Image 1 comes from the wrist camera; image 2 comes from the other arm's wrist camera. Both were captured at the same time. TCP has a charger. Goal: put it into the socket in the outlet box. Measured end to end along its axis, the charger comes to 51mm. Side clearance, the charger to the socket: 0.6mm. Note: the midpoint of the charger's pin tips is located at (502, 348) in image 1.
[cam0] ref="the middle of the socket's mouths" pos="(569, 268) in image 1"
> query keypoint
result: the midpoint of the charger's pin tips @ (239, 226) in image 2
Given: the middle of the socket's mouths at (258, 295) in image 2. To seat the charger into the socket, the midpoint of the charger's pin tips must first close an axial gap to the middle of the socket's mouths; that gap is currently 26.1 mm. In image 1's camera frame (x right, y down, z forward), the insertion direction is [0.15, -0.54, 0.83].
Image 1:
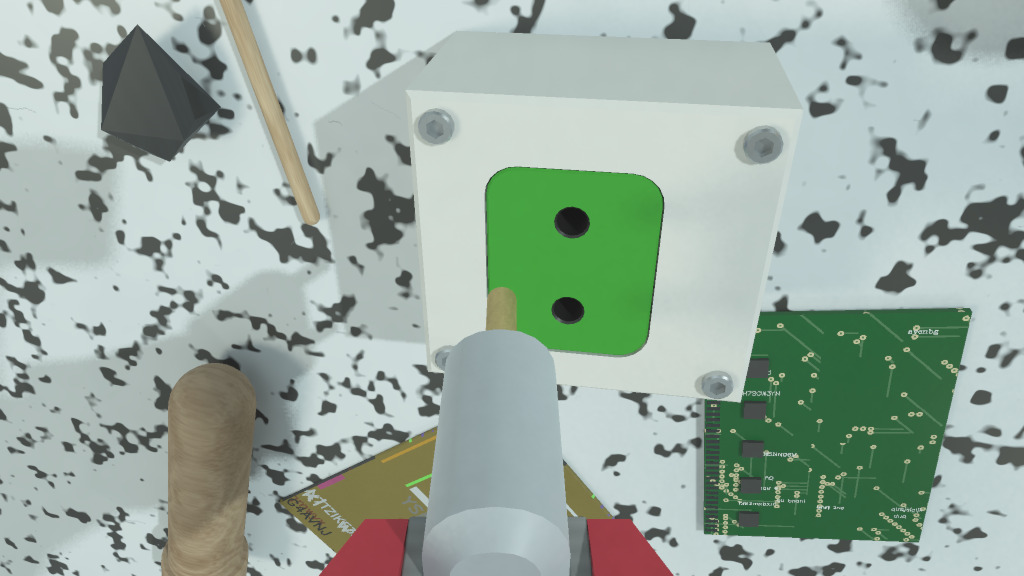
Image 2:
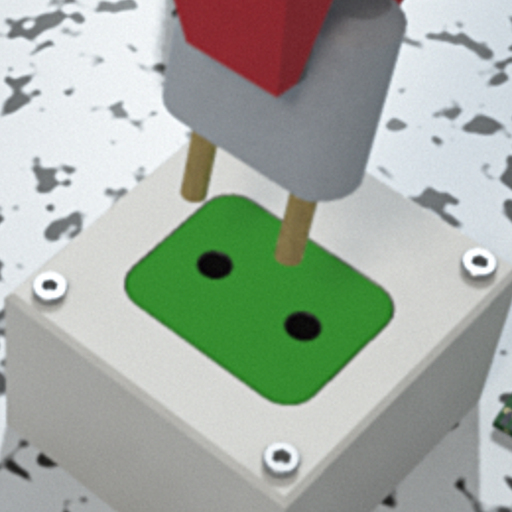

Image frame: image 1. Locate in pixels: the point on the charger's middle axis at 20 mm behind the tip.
(500, 436)
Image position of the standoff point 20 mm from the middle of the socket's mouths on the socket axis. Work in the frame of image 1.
(558, 331)
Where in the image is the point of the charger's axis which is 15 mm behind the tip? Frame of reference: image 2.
(256, 156)
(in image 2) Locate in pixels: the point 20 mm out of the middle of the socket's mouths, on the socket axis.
(269, 221)
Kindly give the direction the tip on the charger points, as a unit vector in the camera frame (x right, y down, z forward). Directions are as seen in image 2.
[-0.05, 0.71, 0.70]
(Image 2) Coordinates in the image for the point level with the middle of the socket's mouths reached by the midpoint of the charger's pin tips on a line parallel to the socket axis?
(226, 323)
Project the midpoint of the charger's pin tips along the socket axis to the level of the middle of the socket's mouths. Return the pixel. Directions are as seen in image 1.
(525, 264)
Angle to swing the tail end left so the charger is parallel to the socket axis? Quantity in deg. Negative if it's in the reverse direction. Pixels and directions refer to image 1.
9
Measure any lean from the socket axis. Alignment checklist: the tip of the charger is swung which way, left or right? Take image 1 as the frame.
left
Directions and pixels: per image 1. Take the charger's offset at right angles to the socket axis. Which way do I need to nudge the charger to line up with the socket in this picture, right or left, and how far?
Right, 8.2 mm
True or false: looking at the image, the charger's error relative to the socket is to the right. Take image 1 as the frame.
False
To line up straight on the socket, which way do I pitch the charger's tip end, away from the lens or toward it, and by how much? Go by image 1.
Toward the lens, 3°
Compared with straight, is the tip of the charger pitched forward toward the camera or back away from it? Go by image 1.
The tip is pitched back away from the camera.
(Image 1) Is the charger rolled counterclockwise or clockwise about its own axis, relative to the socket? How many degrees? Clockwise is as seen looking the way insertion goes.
0 deg
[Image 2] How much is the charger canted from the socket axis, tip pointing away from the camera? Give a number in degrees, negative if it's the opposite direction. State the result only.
-8
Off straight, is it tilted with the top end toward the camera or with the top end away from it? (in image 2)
Top away
